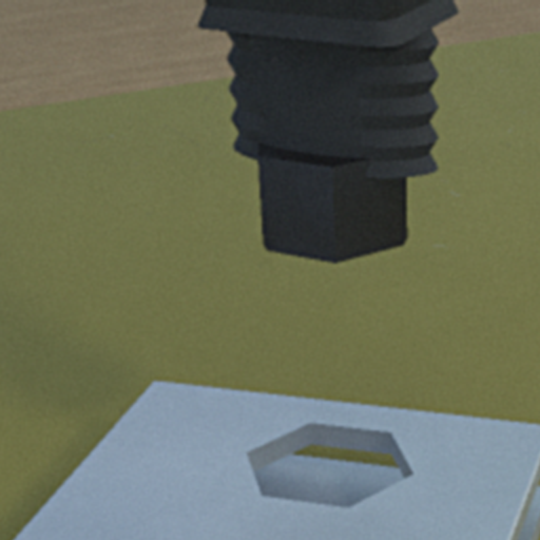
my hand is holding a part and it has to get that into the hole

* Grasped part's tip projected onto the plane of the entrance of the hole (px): (341, 446)
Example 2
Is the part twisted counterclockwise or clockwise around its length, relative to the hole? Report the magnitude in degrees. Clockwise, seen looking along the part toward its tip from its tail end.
12.3° clockwise
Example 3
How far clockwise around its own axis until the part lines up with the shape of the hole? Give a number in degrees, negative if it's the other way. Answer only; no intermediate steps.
-12.3
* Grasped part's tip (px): (334, 233)
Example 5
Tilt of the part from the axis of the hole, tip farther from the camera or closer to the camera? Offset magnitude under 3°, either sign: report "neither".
neither
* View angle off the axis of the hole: 59.8°
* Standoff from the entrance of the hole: 43.5 mm
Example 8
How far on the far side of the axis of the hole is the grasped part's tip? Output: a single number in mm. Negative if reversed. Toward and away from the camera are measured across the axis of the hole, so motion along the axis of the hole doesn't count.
6.4
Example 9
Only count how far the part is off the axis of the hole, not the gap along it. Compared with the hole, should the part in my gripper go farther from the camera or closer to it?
It should go closer to the camera.
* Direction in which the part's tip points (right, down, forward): [0.05, 0.85, 0.53]
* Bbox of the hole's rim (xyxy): [248, 423, 411, 506]
